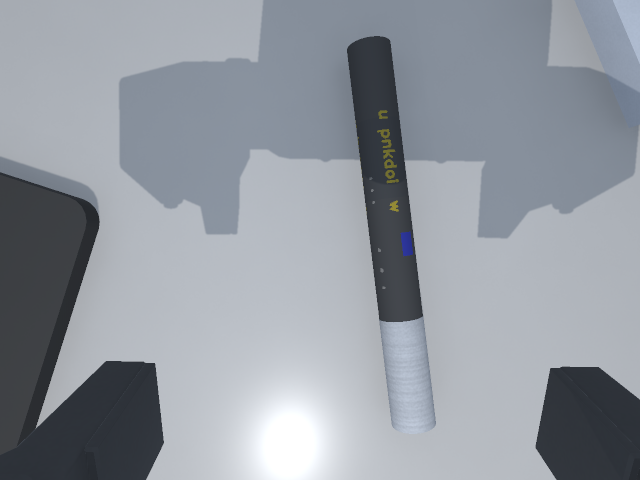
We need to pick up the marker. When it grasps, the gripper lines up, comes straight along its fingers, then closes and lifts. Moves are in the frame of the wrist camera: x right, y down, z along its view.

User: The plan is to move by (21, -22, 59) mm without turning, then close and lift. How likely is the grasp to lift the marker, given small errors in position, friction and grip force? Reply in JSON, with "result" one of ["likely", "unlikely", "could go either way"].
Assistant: {"result": "could go either way"}
